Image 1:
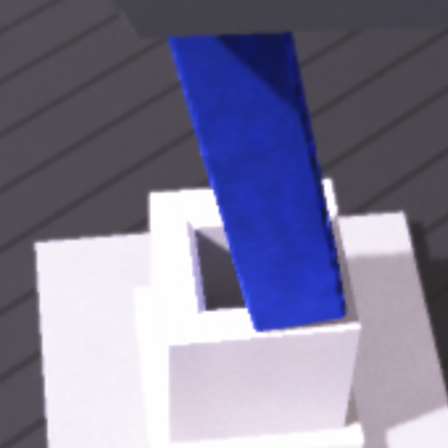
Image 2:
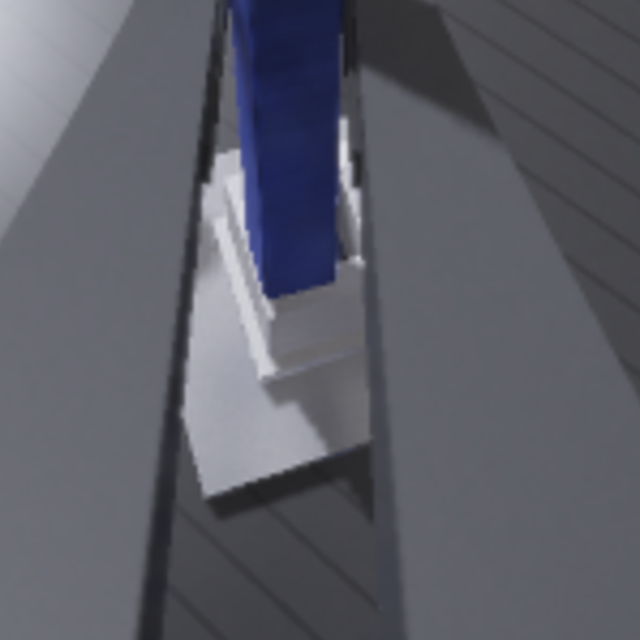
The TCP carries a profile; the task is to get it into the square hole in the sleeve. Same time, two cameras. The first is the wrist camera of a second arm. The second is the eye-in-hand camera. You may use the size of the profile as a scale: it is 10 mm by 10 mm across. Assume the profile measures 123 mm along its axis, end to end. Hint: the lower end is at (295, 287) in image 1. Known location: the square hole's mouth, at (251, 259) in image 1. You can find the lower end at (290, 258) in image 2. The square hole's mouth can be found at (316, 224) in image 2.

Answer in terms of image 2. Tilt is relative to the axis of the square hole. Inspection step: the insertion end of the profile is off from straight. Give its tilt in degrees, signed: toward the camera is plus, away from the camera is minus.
11°
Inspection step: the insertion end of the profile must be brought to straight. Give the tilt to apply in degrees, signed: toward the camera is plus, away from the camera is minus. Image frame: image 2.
-11°
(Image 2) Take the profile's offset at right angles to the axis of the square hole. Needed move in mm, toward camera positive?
-6 mm
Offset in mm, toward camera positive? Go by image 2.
6 mm
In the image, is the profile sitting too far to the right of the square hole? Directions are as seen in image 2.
No
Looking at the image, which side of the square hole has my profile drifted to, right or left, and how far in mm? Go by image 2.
Left, 3 mm
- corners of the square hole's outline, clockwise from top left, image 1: (194, 222), (296, 214), (311, 297), (205, 306)
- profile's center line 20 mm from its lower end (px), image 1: (265, 166)
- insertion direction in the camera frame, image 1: [0.02, 0.58, 0.81]
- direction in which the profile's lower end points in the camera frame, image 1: [0.22, 0.59, 0.78]
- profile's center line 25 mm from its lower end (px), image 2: (288, 152)
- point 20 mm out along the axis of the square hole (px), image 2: (321, 168)
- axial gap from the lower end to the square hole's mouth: 1 mm
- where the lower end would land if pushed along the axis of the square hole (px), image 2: (290, 261)
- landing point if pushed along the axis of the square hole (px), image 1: (294, 294)
